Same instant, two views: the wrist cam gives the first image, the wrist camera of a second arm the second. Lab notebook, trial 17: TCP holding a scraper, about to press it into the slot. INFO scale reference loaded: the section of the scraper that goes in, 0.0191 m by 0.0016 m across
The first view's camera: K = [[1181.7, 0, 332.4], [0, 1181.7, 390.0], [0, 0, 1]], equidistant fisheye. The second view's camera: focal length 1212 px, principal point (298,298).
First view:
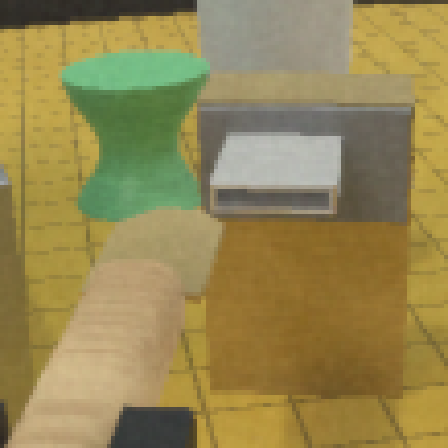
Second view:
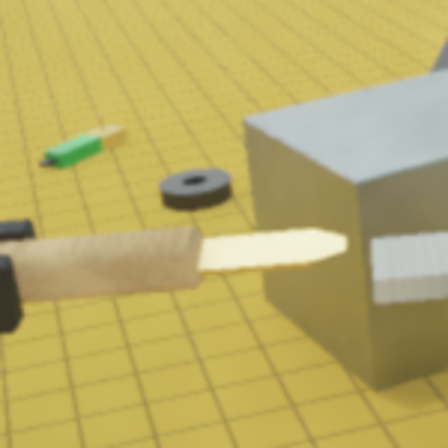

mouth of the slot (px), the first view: (272,199)
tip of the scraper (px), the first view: (177,210)
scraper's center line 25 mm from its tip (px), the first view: (152,268)
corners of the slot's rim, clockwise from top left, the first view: (215,189), (329,191), (329,209), (215,207)
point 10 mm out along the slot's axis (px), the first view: (267,219)
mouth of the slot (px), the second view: (373,270)
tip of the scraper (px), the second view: (345,244)
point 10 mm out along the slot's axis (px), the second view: (330,273)
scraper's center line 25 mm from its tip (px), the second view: (244,253)
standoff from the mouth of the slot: 6 mm
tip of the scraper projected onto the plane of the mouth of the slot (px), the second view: (371,242)
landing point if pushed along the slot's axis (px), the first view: (183,197)
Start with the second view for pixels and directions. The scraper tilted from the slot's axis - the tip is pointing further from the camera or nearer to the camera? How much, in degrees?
0 deg
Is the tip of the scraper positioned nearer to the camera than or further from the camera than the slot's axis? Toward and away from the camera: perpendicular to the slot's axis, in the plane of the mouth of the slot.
further
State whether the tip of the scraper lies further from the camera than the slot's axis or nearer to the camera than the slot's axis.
further
